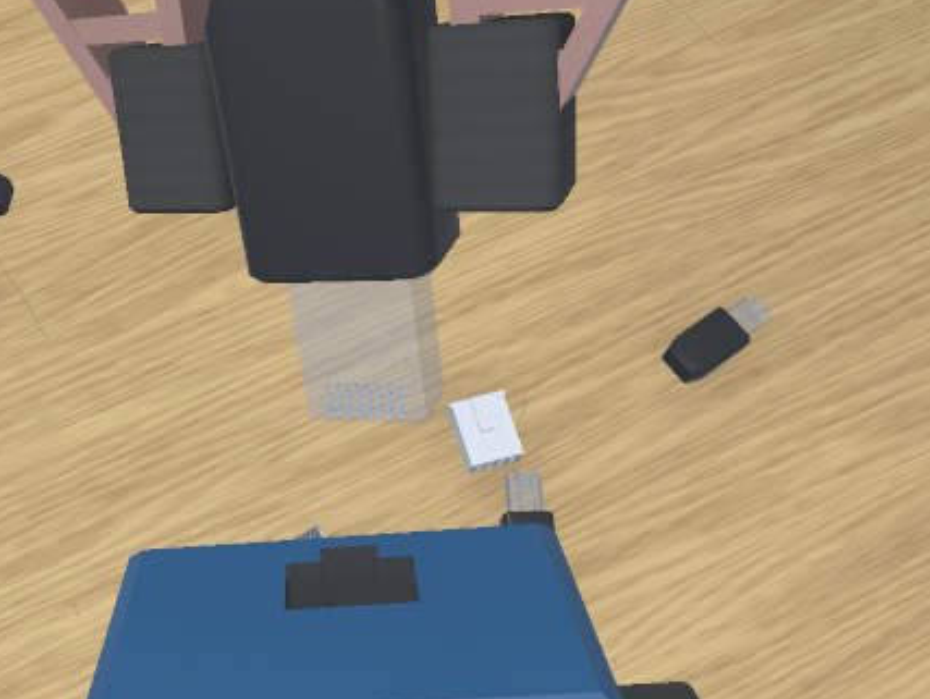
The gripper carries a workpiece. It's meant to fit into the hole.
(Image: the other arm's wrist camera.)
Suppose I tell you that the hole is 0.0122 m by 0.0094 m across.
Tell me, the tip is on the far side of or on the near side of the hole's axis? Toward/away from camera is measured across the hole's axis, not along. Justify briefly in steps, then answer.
Tip at x=377, y=406, hole at x=350, y=581
Gap along the axis ≈ 13.6 mm
Pushed straight in, it lands at x=385, y=527
Its miss has a component of 52.3 px to the far side
Scale that way ≈ 5.94 px/mm
Offset = 52.3 / 5.94 = 8.8 mm
Answer: Far side

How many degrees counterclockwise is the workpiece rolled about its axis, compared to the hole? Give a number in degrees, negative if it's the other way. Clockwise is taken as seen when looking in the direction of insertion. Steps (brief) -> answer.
Across its tip, its midline runs from x=321, y=404 to x=436, y=407
Matched to the hole, that would run from x=318, y=414 to x=437, y=397
So it's rolled about 20° clockwise
Answer: -20

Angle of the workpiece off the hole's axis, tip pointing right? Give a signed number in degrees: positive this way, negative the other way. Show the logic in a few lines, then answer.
Tip at x=377, y=406
30 mm back along its center line: x=332, y=94
If it were straight, that would be at x=357, y=91
The difference has a component of 25.1 px left
At about 11.66 px/mm, that's 25.1 / 11.66 = 2.2 mm
Its rear end leans asin(2.2 / 30) = 4° that way, so its tip points right
Answer: +4

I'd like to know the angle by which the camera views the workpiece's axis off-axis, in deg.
64°

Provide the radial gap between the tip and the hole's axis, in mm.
9.6 mm
